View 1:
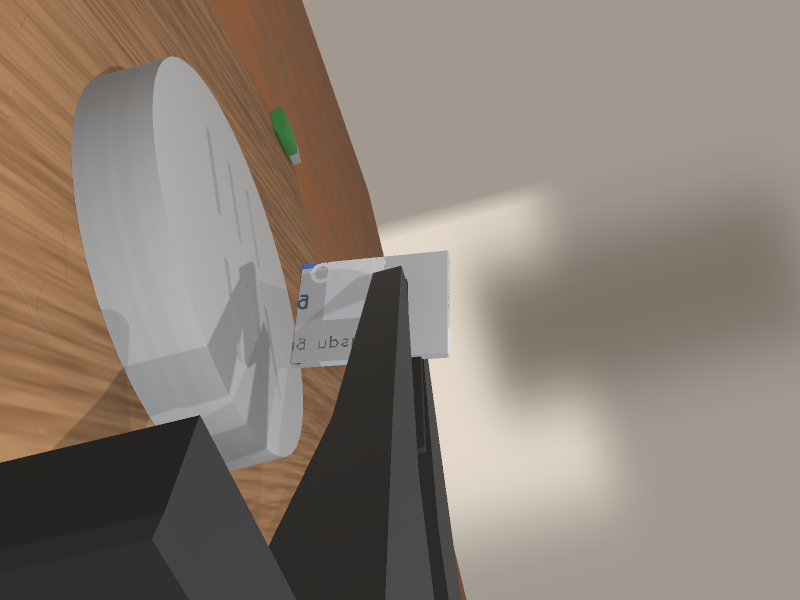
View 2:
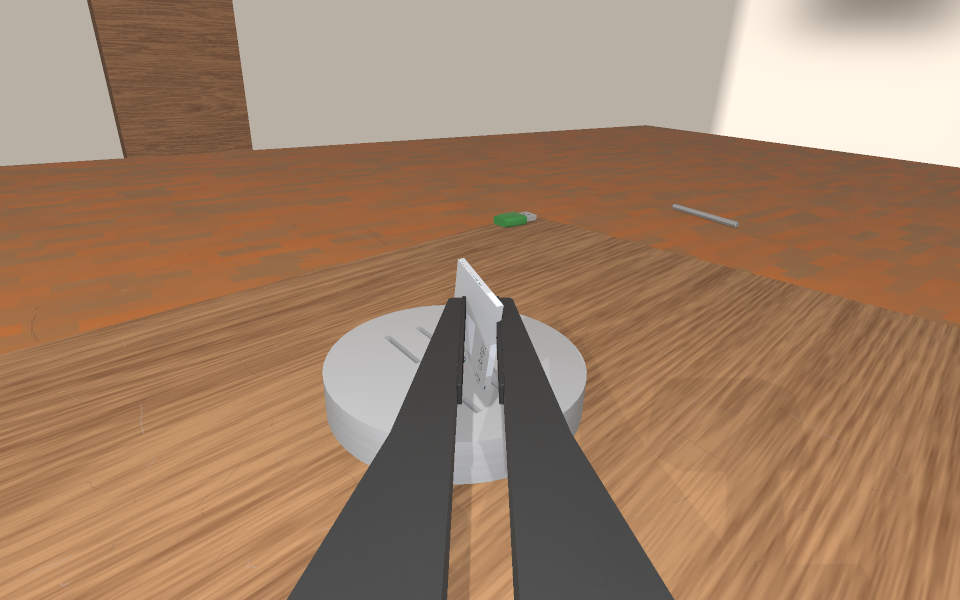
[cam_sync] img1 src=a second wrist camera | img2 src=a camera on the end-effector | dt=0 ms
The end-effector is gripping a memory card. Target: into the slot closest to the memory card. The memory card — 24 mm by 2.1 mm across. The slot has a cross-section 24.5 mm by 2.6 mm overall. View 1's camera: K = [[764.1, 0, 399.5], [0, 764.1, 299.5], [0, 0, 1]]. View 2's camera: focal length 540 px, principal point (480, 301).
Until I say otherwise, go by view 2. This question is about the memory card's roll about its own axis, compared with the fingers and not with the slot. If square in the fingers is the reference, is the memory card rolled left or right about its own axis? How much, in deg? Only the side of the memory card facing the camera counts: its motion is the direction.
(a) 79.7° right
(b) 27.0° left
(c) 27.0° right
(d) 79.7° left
c

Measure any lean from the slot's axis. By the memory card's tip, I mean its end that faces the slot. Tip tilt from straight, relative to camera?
12.7° away from the camera.

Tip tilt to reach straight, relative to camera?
12.7° toward the camera.
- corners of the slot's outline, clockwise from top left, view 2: (433, 378), (439, 376), (482, 410), (475, 413)
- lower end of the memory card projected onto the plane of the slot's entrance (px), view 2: (468, 399)

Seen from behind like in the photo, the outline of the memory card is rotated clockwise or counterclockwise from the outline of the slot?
clockwise

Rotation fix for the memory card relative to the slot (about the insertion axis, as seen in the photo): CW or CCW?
CCW
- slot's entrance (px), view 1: (233, 308)
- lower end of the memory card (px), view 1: (297, 314)
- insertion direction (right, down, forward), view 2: [-0.03, 0.91, 0.41]
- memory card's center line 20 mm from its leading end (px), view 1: (391, 306)
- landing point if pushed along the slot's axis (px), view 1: (237, 330)
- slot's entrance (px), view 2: (456, 393)

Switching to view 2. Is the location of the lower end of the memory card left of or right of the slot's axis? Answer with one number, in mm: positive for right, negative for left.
+4

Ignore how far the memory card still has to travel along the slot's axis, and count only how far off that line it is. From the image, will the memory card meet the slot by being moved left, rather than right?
Yes
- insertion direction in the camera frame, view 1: [-0.97, 0.26, 0.04]
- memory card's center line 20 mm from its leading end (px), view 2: (475, 314)

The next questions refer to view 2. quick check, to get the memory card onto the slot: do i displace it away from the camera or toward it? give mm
away from the camera, 3 mm

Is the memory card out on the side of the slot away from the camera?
No
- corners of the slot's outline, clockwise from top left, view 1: (223, 256), (228, 261), (242, 364), (238, 360)
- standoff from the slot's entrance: 13 mm

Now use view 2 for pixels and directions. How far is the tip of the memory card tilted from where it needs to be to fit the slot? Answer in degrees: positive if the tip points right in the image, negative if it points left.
-4.0°

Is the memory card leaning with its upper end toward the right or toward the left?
Its upper end is leaning toward the right.
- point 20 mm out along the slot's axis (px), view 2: (457, 339)
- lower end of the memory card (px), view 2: (469, 364)
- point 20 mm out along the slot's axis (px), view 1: (324, 284)

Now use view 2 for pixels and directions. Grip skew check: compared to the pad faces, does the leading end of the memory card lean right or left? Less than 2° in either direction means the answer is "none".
left

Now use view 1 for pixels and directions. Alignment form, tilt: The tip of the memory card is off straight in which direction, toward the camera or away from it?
The tip is off straight by 9.5° away from the camera.
